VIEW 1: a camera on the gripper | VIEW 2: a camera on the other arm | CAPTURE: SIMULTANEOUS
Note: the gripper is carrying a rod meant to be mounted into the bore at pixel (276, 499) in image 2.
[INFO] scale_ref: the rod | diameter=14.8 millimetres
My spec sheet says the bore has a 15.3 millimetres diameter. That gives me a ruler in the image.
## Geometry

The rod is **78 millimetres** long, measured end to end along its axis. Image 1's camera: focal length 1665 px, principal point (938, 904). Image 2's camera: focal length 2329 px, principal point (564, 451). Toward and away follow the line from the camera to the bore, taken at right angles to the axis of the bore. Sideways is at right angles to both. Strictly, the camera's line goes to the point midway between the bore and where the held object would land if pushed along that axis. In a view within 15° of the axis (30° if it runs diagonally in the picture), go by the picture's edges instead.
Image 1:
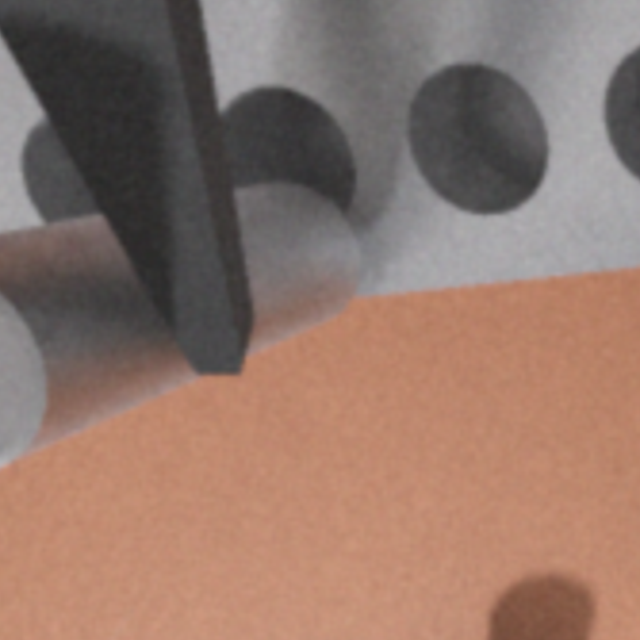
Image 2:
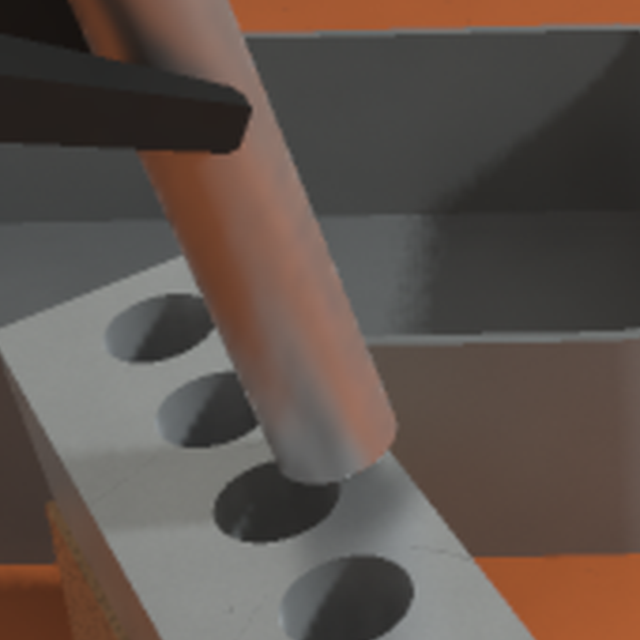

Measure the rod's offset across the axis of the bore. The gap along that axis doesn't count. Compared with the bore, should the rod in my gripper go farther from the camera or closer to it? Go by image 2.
It should go closer to the camera.
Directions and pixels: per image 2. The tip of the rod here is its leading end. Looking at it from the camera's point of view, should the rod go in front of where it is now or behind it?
front
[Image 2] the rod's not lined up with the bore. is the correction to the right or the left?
to the left
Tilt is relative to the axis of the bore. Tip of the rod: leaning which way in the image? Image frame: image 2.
Right
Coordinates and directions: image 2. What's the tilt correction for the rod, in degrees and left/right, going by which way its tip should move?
6° left
